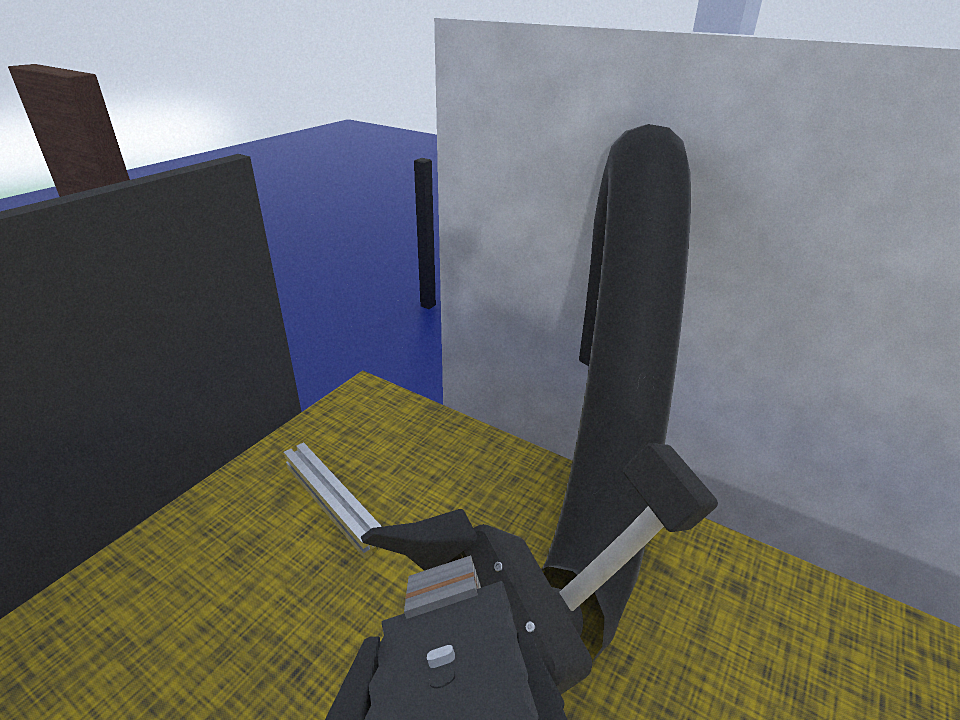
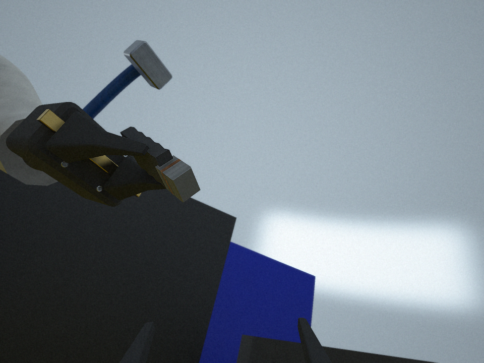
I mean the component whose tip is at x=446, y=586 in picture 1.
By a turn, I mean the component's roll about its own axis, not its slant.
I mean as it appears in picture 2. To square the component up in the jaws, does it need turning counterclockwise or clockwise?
Counterclockwise
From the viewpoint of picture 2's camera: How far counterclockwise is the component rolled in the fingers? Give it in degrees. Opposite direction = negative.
-16
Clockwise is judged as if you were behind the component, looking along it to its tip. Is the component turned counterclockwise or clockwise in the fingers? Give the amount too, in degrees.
Counterclockwise, 16°
